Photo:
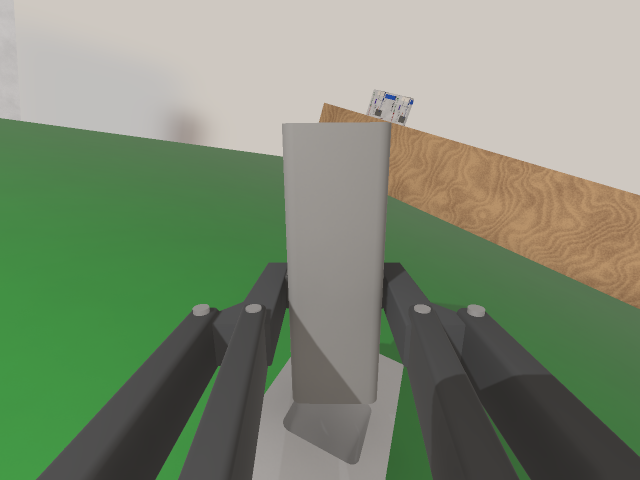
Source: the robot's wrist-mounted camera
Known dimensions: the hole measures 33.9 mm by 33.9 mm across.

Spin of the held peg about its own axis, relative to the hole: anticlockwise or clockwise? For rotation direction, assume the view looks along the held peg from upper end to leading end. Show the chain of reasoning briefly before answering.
Across its leading end, its midline runs from (295, 375) to (372, 375)
Matched to the hole, that would run from (298, 367) to (372, 383)
So it's rolled about 18° anticlockwise
Answer: anticlockwise
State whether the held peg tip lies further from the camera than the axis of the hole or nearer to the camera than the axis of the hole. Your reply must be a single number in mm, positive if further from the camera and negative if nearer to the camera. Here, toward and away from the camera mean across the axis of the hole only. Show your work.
Leading end at (333, 375), hole at (330, 415)
Gap along the axis ≈ 18.4 mm
Pushed straight in, it lands at (322, 405)
Its miss has a component of 5.4 px further from the camera
Scale that way ≈ 1.75 px/mm
Offset = 5.4 / 1.75 = 3.1 mm
Answer: 3.1
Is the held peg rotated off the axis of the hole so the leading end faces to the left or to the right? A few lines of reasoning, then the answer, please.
Leading end at (333, 375)
50 mm back along its center line: (334, 266)
If it were straight, that would be at (372, 276)
The difference has a component of 39.0 px to the left
At about 2.63 px/mm, that's 39.0 / 2.63 = 14.8 mm
Its upper end leans asin(14.8 / 50) = 17° that way, so its leading end points to the right
Answer: right
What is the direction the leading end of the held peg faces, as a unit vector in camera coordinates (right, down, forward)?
[0.01, 0.95, 0.30]
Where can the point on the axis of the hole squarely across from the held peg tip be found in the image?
(342, 384)
